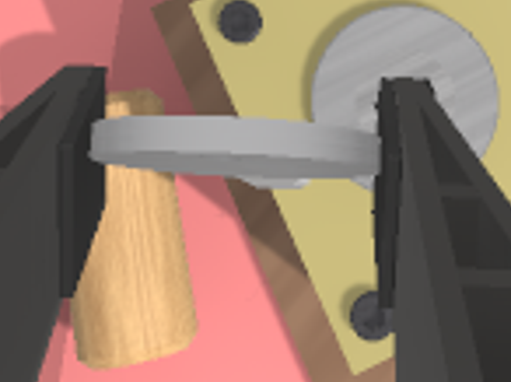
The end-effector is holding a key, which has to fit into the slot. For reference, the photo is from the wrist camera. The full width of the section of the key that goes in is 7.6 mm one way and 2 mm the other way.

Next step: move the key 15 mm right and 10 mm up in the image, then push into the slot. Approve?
Not yet. Swing the key's rear end 3° right and 5° down in the image, pivoting on its leading end. Turn it 28° counterclockwise, as seen from its rear end. Then make that move, and guide it straight in.
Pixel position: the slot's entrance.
(404,99)
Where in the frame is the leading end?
(290,181)
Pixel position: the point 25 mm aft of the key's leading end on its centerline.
(260,163)
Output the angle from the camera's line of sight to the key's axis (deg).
8
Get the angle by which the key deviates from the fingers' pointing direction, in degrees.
33
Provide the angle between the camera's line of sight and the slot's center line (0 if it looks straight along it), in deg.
2
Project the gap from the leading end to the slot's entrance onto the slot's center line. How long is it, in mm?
Unclear from nearly end-on: roughly 0 to 12 mm. A side view would settle it.
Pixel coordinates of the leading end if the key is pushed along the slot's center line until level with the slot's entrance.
(295,179)
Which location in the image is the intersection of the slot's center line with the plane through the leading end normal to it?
(405,96)
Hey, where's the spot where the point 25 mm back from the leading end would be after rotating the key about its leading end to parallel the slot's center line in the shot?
(270,186)
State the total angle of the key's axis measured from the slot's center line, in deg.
6
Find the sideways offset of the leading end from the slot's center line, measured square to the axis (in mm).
18
